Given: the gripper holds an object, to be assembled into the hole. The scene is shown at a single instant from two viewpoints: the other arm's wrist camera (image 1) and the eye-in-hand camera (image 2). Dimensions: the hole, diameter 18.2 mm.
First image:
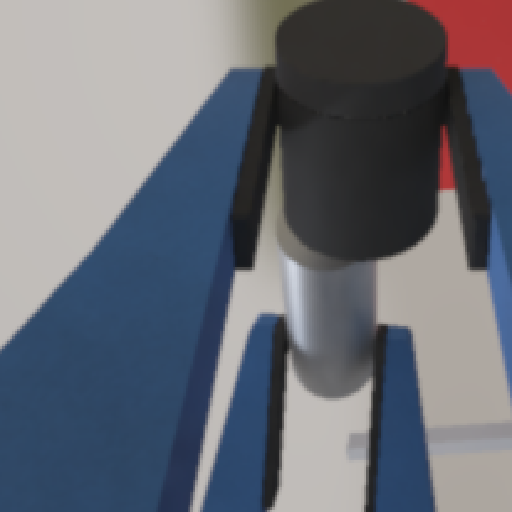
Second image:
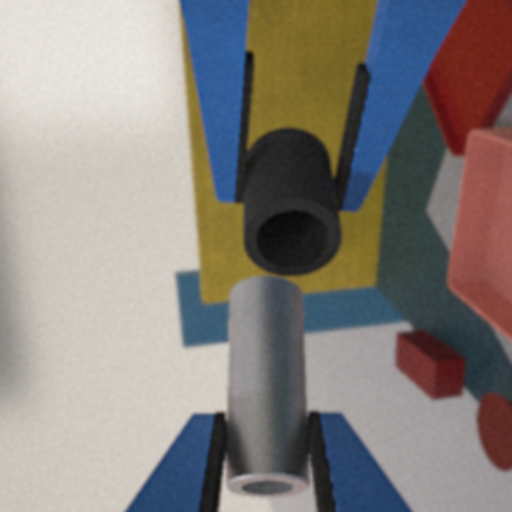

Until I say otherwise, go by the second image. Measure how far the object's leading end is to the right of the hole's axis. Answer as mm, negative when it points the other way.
-7

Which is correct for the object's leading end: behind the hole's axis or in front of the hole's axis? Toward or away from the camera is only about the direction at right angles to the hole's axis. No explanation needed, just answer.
behind

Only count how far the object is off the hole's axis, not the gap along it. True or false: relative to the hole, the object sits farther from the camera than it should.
True

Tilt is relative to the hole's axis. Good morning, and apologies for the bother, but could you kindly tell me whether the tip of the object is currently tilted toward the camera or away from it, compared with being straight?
Toward

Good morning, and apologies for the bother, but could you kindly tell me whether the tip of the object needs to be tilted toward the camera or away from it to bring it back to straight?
Away

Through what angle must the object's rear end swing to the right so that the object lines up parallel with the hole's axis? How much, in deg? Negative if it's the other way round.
+1

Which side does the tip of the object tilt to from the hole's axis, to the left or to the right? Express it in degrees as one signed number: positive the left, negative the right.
-1
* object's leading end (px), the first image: [326, 225]
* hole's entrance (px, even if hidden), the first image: [361, 203]
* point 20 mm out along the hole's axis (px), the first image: [361, 293]
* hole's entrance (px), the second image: [292, 240]
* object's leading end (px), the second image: [266, 296]
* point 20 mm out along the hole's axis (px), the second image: [296, 298]
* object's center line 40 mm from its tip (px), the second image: [267, 455]
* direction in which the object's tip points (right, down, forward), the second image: [-0.01, -0.89, 0.46]
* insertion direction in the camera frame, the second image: [-0.03, -0.78, 0.63]
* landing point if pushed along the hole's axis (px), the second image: [265, 263]
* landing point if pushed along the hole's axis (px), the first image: [325, 170]
